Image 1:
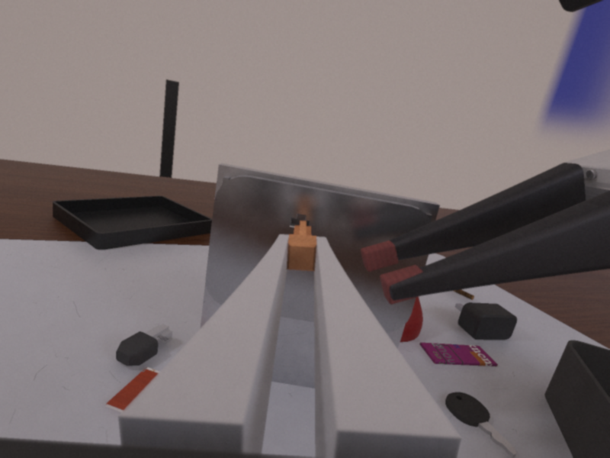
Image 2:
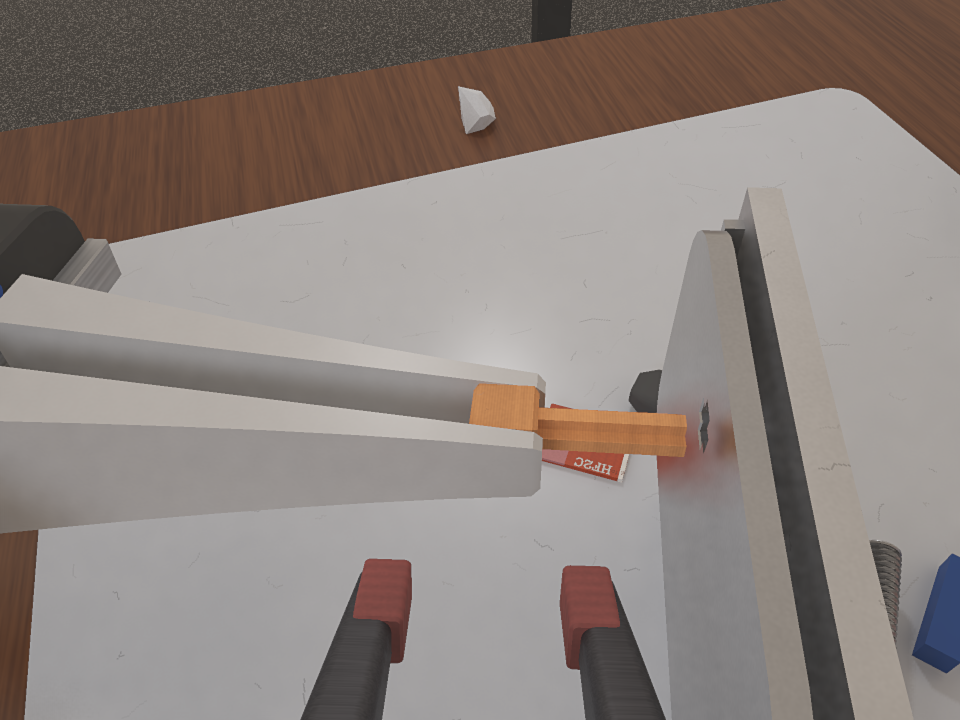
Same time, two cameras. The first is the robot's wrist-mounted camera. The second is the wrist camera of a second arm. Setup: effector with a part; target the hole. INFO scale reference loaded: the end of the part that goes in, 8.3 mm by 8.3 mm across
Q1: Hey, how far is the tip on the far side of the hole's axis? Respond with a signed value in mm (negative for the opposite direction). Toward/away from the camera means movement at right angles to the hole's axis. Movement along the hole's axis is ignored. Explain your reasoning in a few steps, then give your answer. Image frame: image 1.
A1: Image 1: tip at (302, 228), hole at (299, 223)
Image 2: tip at (683, 435), hole at (703, 425)
Let g be the gap along the axis, d the offset away from image 1's camera, and s the offset to the right in image 1
s ≈ 1.6 mm
In image 1 it looks 2.4 mm out along the axis: 0.27 g + 0.96 d - 0.02 s = 2.4
In image 2 it looks 3.7 mm out along the axis: 0.98 g + 0.15 d - 0.13 s = 3.7
Solving: g = 3.8 mm, d = 1.5 mm
Answer: 1.5
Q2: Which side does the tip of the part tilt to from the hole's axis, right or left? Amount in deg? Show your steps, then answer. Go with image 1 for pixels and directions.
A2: Tip at (302, 228)
30 mm back along its center line: (301, 248)
If it were straight, that would be at (301, 248)
The difference has a component of 0.6 px right
At about 2.33 px/mm, that's 0.6 / 2.33 = 0.3 mm
Its back end leans asin(0.3 / 30) = 1° that way, so its tip points left
Answer: 1° left
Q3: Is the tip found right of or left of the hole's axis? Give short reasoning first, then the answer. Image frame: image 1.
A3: Tip at (302, 228), hole at (299, 223)
Gap along the axis ≈ 3.8 mm
Pushed straight in, it lands at (302, 226)
Its miss has a component of 3.1 px right
Scale that way ≈ 1.93 px/mm
Offset = 3.1 / 1.93 = 1.6 mm
Answer: right
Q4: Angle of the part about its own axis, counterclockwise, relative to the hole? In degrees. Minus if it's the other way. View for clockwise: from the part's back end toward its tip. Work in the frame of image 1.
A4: 7
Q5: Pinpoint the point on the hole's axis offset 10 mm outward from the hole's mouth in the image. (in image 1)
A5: (299, 229)
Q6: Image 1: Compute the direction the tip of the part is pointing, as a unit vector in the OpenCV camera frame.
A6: [0.01, -0.28, 0.96]
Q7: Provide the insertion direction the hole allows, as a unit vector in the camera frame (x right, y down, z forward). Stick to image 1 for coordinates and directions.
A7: [0.01, -0.28, 0.96]
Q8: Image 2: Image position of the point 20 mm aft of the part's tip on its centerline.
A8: (579, 430)
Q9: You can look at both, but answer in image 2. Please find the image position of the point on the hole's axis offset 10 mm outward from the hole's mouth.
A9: (651, 422)
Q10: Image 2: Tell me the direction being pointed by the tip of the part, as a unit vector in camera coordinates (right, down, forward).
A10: [1.00, 0.05, -0.09]
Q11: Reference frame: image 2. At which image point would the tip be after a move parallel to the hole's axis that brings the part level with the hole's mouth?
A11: (703, 436)
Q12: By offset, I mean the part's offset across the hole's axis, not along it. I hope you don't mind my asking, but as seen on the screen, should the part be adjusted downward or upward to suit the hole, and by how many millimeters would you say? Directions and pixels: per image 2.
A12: Upward, 2.2 mm
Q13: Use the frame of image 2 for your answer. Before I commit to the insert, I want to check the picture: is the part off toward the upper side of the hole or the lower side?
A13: It's off toward the lower side in the picture.
